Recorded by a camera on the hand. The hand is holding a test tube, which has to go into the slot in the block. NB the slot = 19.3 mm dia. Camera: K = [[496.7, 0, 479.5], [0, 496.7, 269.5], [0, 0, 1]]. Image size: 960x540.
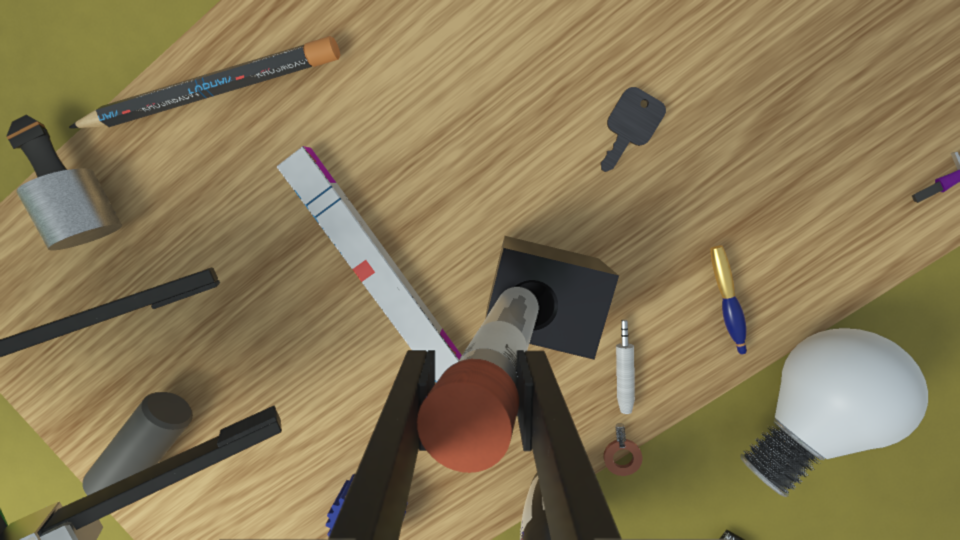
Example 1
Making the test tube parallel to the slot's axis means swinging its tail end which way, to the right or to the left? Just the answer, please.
Right
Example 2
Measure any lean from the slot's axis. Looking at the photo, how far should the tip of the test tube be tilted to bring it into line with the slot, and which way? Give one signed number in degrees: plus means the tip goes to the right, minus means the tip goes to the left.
-7°
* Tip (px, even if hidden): [517, 306]
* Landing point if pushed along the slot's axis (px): [517, 304]
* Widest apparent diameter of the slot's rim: 46 px
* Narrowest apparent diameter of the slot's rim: 44 px
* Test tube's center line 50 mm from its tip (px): [500, 345]
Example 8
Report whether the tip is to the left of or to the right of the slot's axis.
Left
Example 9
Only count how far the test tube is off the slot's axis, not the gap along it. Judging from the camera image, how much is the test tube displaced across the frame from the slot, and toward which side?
6.0 mm toward the left
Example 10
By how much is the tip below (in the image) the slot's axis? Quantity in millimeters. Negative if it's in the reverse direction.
-0.4
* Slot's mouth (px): [531, 305]
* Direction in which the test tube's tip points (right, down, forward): [0.18, -0.18, 0.97]
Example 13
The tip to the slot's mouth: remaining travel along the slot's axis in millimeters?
Hard to tell when looking along the axis: probably 0 to 9 mm. A look from the side would settle it.
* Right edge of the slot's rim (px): [554, 305]
